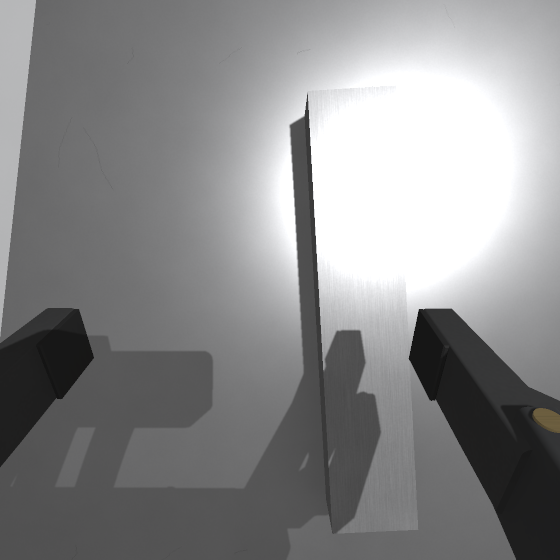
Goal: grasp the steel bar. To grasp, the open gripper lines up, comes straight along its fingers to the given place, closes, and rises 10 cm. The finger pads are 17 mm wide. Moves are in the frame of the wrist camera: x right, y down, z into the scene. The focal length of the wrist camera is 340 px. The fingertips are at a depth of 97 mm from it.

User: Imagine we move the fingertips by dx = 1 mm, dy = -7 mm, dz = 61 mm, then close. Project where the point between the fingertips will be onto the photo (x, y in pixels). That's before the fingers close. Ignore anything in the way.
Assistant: (263, 297)

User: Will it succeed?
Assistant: No
